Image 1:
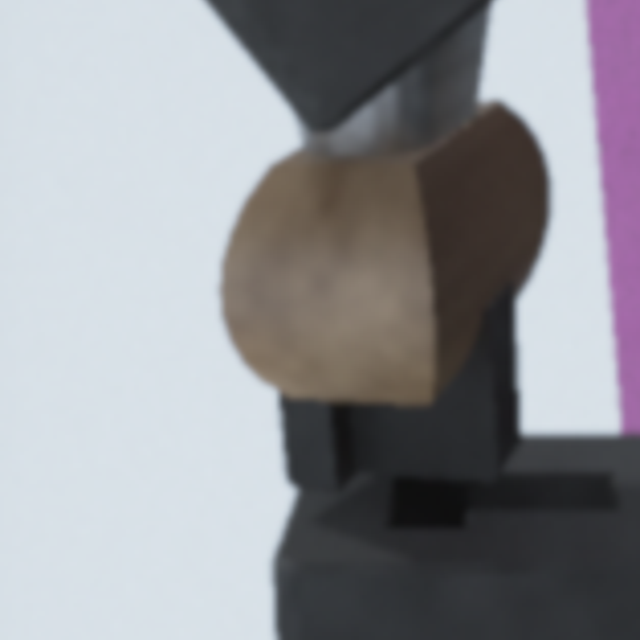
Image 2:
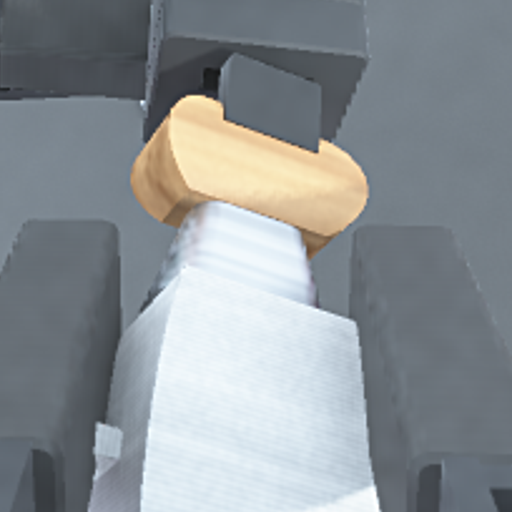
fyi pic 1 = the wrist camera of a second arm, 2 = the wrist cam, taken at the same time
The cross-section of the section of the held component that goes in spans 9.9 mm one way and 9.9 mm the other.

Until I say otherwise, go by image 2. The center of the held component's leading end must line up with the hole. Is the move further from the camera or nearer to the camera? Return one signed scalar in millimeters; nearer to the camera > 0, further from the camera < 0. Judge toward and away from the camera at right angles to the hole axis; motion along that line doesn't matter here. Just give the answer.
-4.3

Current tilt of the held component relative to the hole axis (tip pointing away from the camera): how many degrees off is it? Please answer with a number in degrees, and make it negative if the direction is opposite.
3

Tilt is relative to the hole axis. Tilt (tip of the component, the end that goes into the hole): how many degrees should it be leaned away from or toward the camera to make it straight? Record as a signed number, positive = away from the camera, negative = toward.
-3°

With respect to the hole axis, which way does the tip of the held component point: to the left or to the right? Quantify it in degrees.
right, 4°

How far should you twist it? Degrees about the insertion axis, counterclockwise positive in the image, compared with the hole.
+16

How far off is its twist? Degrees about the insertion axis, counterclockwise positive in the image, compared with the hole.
-16
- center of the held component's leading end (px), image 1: (414,458)
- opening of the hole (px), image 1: (503,491)
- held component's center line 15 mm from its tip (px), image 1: (394,159)
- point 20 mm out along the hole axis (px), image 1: (501,81)
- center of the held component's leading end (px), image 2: (255,94)
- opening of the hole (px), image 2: (249,105)
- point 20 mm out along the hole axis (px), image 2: (250,274)
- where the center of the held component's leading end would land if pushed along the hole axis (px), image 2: (255,80)
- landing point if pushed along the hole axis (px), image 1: (415,492)

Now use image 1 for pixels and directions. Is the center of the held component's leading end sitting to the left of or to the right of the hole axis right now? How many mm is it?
left, 4.4 mm

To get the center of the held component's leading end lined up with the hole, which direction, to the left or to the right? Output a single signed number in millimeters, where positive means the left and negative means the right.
-4.4
